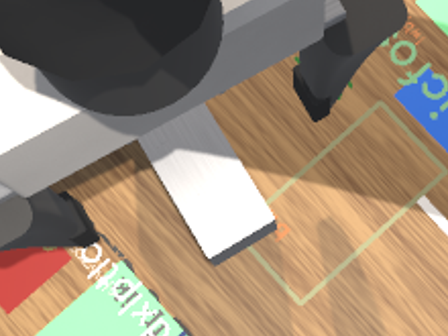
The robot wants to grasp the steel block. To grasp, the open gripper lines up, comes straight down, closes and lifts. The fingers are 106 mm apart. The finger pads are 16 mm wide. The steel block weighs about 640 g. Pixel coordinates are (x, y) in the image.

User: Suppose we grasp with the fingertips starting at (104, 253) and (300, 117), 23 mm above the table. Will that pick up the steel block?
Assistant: Yes.
